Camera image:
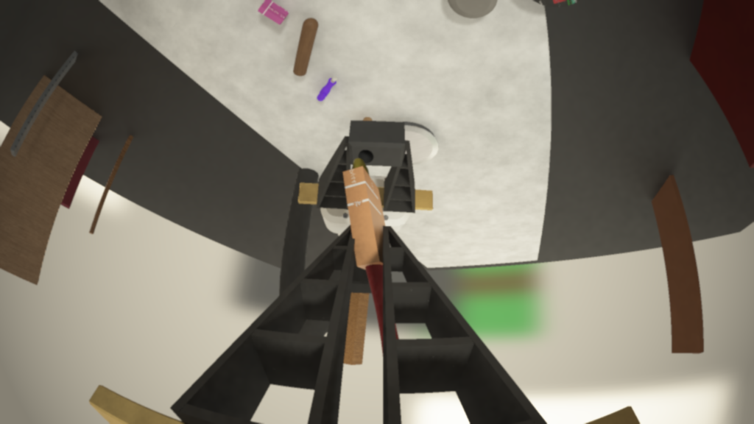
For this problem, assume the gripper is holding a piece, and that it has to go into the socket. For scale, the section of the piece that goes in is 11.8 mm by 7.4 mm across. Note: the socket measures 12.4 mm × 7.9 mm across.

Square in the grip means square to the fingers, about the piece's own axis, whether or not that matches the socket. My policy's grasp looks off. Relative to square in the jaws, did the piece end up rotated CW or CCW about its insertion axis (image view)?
CCW
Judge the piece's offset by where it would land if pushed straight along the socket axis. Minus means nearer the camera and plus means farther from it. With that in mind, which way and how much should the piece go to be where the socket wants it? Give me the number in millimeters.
+10.6 mm
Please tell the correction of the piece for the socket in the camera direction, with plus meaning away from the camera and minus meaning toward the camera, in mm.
+10.6 mm
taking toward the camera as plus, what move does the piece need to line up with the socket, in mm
-10.6 mm
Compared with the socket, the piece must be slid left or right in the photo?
Right
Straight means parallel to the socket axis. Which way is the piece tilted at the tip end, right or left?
Left
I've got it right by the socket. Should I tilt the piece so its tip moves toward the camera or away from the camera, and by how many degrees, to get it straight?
Tip away from the camera, 3°
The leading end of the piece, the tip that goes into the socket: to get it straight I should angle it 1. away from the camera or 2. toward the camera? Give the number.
1
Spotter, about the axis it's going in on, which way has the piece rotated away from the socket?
Counterclockwise
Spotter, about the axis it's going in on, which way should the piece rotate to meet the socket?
Clockwise
